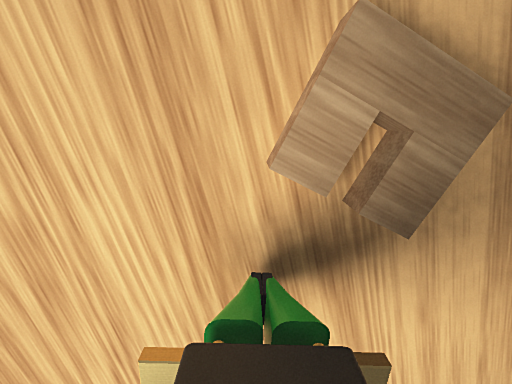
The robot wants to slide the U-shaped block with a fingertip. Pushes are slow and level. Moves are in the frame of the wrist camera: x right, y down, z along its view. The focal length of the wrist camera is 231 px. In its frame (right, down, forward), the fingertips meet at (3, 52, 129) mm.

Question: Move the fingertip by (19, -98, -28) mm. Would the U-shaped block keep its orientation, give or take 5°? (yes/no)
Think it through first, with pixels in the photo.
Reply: The push goes from (260, 285) to (304, 87).
In the photo, it goes mostly up.
The center of mass is at (378, 129).
The push's line passes left of the center of mass.
Pushing up, left of the center of mass, turns it clockwise.
Answer: no

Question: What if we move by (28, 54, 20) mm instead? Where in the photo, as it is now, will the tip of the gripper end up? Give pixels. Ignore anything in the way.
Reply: (303, 358)
